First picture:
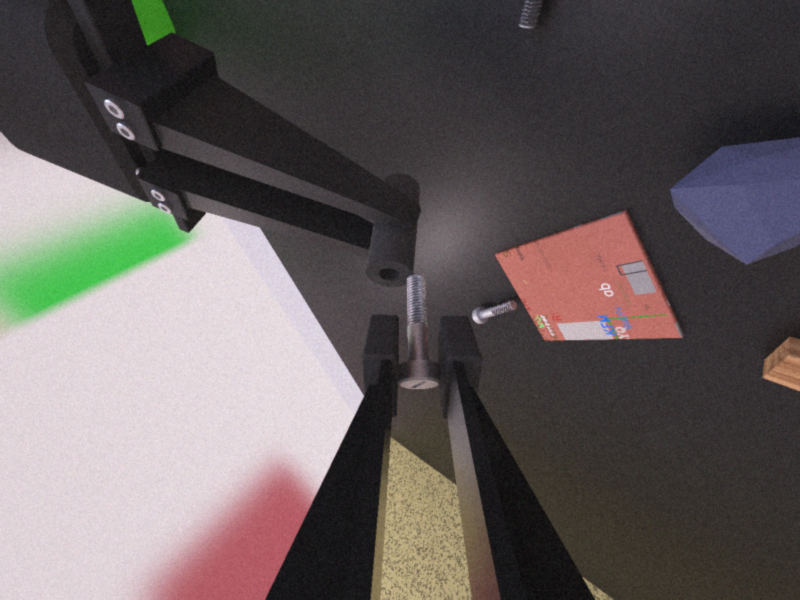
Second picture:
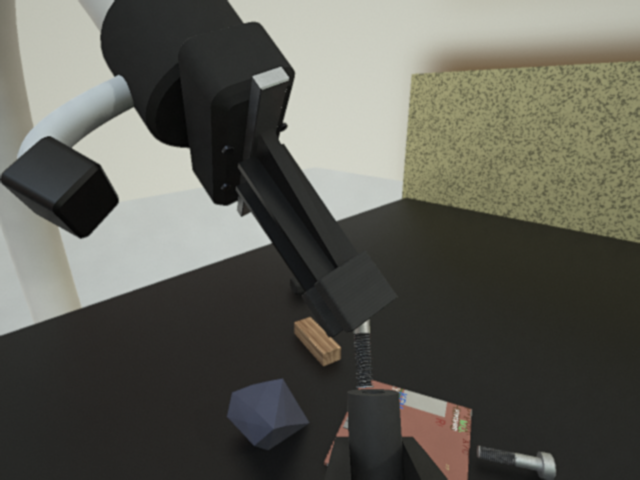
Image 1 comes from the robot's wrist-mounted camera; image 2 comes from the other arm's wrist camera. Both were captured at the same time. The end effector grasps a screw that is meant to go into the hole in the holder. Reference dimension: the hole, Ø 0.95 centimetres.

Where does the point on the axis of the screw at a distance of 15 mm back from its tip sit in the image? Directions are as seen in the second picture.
(362, 351)
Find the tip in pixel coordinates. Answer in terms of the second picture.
(365, 387)
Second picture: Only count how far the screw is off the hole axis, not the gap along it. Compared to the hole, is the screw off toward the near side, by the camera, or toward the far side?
Toward the far side, 11.1 mm.
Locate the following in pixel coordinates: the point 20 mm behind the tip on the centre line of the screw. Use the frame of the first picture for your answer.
(417, 321)
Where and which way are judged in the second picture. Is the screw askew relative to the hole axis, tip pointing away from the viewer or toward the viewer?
Toward
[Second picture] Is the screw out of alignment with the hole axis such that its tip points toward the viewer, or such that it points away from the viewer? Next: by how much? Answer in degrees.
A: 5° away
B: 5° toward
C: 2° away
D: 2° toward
B
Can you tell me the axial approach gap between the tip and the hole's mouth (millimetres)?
0.4
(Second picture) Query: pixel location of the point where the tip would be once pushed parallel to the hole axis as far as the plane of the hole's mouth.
(365, 388)
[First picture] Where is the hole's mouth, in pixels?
(389, 274)
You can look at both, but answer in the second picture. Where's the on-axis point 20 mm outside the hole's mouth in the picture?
(370, 340)
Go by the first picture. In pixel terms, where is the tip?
(415, 279)
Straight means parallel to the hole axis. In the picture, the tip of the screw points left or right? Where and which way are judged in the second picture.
right
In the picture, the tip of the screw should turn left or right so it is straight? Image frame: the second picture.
left
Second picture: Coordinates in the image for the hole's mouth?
(373, 392)
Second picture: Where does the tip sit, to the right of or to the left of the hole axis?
Left
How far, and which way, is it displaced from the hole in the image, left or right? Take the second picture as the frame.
3.1 mm left
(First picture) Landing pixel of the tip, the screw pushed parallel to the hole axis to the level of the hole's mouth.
(416, 278)
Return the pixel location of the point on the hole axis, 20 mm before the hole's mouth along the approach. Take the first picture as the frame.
(383, 316)
